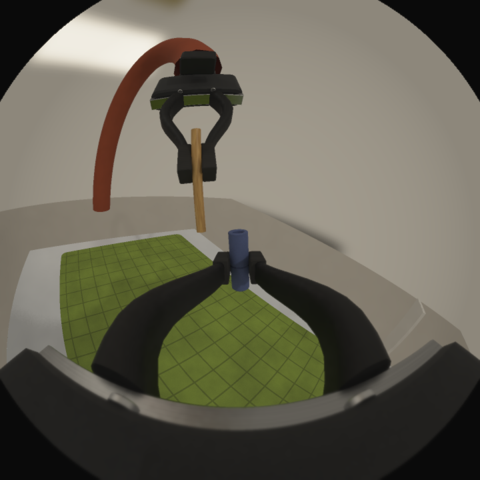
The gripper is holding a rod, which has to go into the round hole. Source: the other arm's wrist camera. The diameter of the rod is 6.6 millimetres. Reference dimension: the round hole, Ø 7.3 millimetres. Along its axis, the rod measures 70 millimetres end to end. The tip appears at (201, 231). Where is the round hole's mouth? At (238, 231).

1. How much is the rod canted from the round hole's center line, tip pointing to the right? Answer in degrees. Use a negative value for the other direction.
-0.4
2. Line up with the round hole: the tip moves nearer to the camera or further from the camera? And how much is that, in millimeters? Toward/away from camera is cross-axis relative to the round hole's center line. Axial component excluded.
Can't tell exactly from this view: probably between 13 mm nearer and 3 mm nearer. I'd look again from closer, or from another side.
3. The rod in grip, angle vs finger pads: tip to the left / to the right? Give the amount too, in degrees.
0.4° left
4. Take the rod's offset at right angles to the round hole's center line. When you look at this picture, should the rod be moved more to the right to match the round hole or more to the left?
right
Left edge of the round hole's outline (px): (232, 231)
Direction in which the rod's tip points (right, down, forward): [0.03, 0.95, 0.31]
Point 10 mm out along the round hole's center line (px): (237, 216)
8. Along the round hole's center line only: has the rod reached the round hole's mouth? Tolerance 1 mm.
Yes
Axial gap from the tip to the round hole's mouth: 0 mm
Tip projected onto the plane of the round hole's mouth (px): (201, 231)
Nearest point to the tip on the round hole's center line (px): (237, 231)
